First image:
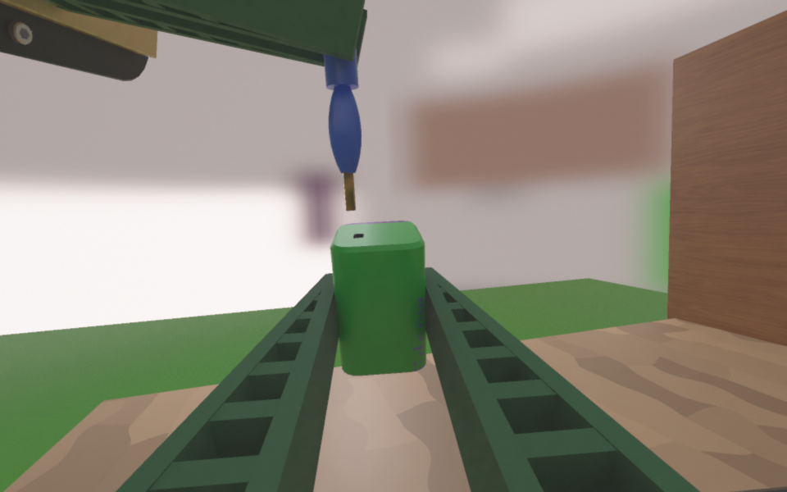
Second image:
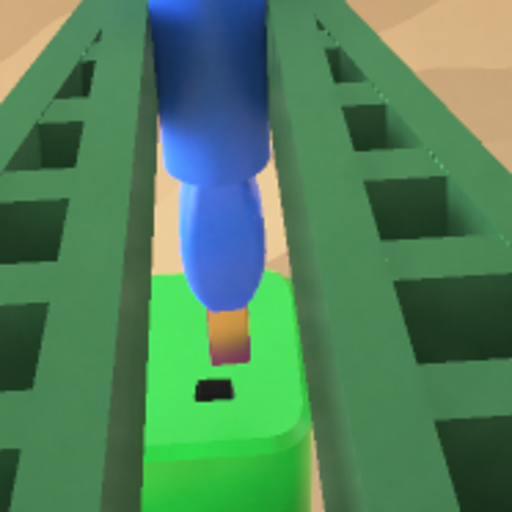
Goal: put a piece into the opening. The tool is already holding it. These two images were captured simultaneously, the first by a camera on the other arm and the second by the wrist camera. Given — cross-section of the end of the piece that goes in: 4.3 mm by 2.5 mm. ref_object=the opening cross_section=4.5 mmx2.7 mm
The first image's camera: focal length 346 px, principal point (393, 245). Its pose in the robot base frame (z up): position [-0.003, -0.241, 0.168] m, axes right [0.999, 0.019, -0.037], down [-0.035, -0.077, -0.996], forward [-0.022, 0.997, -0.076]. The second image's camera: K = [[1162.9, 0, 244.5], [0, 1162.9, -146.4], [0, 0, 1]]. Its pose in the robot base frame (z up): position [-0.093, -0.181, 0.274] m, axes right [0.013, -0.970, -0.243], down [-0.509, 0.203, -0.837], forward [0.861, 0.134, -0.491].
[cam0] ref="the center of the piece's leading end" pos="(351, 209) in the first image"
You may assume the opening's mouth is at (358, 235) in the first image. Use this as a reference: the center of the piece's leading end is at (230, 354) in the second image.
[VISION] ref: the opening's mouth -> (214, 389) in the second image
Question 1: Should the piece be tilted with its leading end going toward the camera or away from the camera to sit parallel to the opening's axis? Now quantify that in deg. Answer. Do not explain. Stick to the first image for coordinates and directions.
away, 1°

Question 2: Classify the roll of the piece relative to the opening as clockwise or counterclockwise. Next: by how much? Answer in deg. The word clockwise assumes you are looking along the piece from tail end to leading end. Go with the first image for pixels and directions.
counterclockwise, 1°

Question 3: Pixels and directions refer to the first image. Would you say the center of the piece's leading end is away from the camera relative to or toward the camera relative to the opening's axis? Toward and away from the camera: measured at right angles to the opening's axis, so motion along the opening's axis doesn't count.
toward

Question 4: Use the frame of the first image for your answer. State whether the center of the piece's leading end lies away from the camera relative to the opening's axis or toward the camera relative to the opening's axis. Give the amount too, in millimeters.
toward, 1.8 mm
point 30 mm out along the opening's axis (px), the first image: (350, 115)
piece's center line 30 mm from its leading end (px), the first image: (342, 80)
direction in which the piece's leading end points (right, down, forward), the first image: [0.04, 0.96, 0.28]
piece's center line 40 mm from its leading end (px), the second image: (210, 61)
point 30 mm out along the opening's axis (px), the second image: (203, 194)
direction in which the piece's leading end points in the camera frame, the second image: [0.04, 0.86, 0.50]
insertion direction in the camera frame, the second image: [0.02, 0.86, 0.51]
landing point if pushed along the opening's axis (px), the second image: (232, 399)
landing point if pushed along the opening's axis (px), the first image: (353, 238)

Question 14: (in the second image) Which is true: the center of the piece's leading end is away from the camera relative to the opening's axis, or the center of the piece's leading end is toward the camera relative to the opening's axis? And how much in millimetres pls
toward, 1.3 mm

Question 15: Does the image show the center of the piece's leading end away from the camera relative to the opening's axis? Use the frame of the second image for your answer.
no
